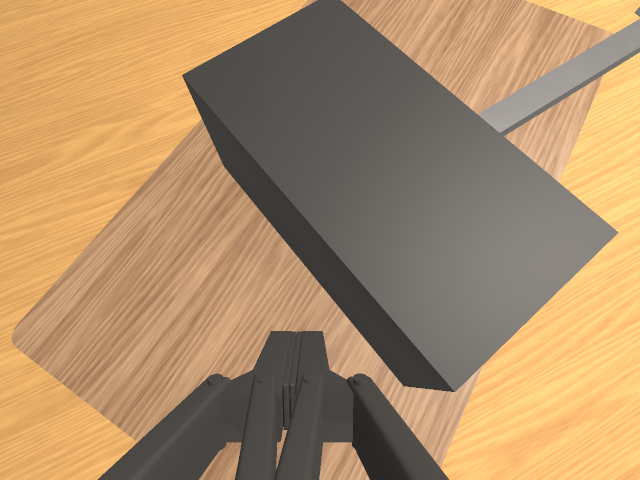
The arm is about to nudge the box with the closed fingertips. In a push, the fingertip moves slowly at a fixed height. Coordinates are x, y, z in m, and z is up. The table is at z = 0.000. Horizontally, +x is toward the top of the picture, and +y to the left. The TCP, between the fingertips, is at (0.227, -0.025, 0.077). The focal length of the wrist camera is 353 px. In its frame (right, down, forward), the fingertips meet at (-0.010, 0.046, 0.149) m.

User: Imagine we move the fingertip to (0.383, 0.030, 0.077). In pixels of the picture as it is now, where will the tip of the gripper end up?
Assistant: (209, 69)

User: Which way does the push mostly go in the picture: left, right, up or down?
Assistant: up

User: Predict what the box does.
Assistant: It slides, and turns clockwise by about 10° (seen from above).

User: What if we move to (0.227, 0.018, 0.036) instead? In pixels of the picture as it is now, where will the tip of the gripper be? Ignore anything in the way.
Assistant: (221, 354)

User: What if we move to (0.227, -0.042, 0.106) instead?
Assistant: (341, 342)
